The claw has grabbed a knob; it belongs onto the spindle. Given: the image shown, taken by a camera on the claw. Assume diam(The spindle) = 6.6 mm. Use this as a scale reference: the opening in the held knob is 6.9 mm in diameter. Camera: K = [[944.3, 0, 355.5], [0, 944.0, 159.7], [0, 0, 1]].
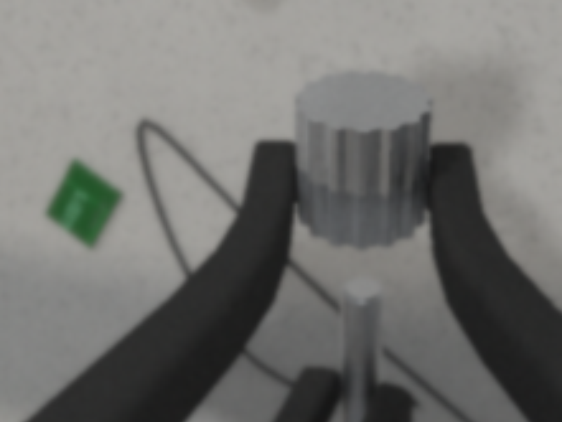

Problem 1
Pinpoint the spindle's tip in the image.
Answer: (363, 287)
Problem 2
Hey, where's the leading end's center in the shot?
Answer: (361, 212)
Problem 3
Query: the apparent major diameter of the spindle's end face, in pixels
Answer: 33 px
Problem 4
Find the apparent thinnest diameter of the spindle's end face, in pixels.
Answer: 21 px
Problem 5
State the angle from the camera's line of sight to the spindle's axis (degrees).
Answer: 52°
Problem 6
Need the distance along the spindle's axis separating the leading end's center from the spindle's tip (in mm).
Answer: 17.2 mm
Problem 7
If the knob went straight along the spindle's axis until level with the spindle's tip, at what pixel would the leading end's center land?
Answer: (360, 309)
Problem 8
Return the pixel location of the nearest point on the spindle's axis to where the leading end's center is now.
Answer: (364, 192)
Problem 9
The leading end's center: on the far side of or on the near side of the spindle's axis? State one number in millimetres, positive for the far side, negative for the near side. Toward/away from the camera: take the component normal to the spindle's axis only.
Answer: -5.2
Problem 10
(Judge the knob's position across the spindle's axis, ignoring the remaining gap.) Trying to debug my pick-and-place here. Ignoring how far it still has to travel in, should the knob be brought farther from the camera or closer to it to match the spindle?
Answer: Farther
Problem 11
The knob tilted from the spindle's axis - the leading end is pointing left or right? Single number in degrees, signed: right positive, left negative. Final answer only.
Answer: 0
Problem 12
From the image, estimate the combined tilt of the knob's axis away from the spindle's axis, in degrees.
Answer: 0°
